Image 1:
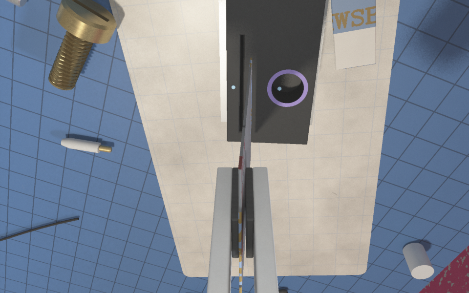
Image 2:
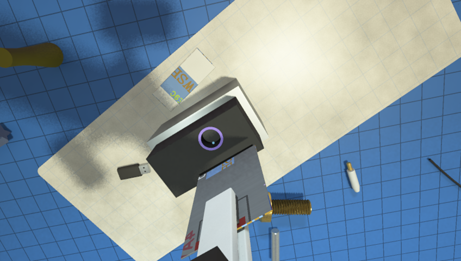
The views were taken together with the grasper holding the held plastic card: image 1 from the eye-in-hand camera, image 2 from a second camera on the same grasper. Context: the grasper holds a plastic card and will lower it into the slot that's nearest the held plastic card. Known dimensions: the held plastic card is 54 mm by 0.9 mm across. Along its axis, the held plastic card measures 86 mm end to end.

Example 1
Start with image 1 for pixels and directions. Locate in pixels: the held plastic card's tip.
(250, 110)
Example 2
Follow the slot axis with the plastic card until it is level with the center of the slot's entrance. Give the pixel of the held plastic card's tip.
(251, 95)
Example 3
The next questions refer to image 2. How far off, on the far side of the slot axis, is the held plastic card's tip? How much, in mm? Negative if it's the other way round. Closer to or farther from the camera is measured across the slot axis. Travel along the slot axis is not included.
-7.0
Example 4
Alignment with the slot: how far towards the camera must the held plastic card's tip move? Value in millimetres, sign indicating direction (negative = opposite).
-7.0
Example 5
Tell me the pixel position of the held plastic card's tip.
(226, 161)
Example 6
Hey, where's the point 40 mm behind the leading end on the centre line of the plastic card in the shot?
(226, 187)
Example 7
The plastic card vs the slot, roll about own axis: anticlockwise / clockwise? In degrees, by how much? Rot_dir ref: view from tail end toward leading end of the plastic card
Anticlockwise, 1°
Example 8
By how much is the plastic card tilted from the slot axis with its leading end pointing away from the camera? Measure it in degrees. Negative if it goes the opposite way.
0
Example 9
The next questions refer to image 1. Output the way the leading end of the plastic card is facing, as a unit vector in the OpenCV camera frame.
[0.07, -0.55, 0.83]
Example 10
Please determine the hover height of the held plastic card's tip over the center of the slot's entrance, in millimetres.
17.0 mm
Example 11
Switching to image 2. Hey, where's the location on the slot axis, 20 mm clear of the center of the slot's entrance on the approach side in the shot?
(225, 171)
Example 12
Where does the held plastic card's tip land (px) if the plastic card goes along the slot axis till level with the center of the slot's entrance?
(226, 153)
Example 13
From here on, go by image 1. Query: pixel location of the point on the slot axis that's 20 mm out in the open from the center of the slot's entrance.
(239, 104)
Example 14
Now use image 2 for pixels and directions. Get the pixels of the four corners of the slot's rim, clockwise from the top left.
(199, 174), (251, 144), (252, 146), (200, 176)
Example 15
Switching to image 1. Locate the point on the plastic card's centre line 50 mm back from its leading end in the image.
(245, 170)
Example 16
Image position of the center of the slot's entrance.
(241, 87)
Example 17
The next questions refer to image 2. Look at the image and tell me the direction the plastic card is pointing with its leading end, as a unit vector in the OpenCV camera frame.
[-0.01, -0.31, 0.95]
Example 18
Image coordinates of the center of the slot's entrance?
(225, 160)
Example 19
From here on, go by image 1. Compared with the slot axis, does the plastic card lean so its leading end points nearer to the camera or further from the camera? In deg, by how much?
0°
